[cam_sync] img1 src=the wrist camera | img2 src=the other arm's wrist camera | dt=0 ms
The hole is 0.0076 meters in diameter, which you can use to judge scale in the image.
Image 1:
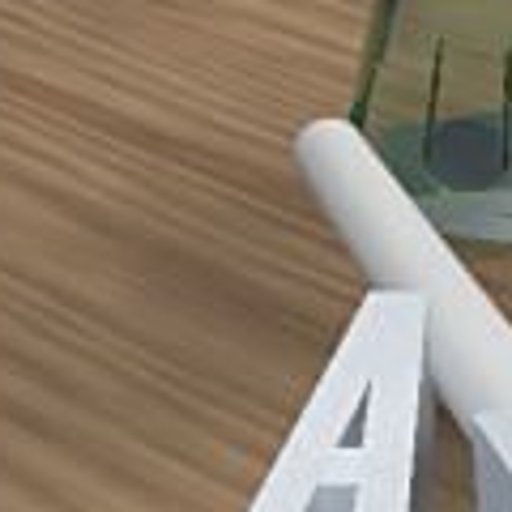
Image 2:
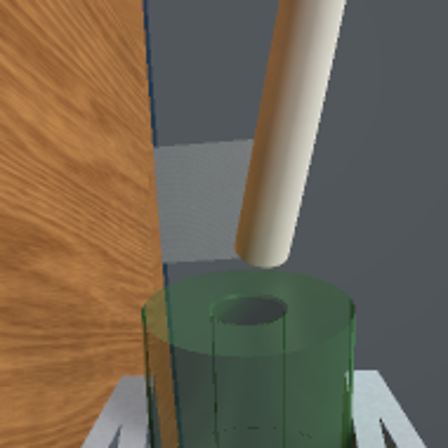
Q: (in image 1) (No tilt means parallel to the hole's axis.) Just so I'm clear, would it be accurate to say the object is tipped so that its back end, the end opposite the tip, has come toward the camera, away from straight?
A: Yes
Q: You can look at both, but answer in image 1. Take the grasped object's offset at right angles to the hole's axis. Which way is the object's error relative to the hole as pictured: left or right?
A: Left
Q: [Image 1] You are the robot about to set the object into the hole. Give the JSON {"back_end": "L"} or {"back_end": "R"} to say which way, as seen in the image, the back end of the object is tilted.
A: {"back_end": "R"}
